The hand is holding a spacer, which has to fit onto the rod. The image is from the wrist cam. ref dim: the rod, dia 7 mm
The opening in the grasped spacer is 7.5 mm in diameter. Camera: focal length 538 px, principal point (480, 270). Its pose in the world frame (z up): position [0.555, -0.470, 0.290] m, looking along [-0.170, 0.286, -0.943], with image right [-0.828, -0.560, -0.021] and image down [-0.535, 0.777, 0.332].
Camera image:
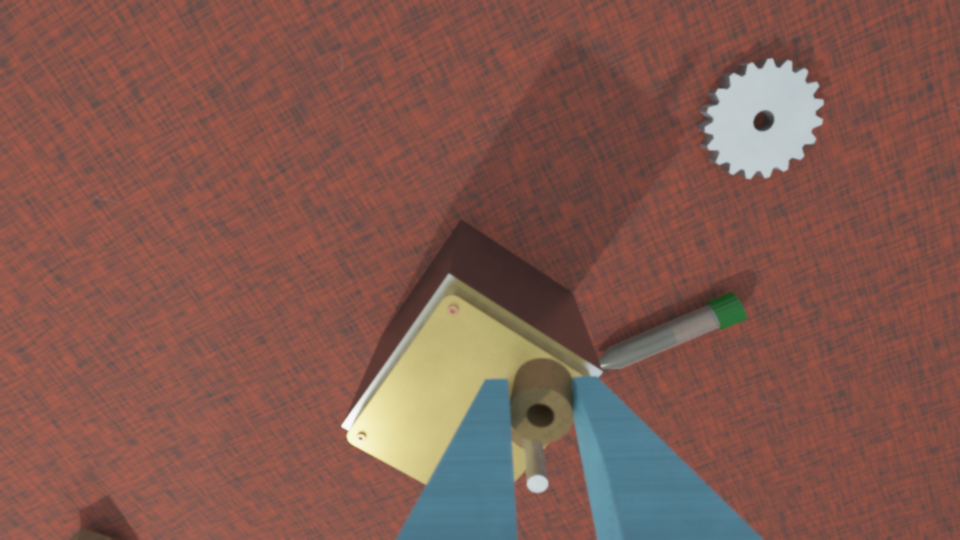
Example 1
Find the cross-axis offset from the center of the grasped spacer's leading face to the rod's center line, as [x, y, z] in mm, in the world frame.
[-25.2, 36.2, 0.0]

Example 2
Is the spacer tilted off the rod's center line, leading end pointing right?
yes

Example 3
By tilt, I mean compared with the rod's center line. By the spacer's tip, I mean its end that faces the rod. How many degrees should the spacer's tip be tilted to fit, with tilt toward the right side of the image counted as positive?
-7.9°

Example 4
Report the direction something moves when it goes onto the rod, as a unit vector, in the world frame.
[0.00, 0.00, -1.00]

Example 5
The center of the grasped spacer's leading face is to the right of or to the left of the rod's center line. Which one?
right

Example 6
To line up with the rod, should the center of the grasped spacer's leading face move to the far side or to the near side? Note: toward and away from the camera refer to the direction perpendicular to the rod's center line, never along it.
far side

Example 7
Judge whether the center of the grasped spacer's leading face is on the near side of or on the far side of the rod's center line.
near side

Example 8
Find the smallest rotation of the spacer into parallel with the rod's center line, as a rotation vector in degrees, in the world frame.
[5, -6, 0]
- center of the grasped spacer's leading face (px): (543, 383)
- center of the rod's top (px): (537, 484)
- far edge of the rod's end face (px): (538, 492)
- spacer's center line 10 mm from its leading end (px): (541, 403)
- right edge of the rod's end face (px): (548, 482)
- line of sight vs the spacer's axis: 31.9°
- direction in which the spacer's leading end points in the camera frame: [0.16, -0.34, 0.93]
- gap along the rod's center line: 9 mm
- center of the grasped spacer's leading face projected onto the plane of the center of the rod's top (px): (540, 367)
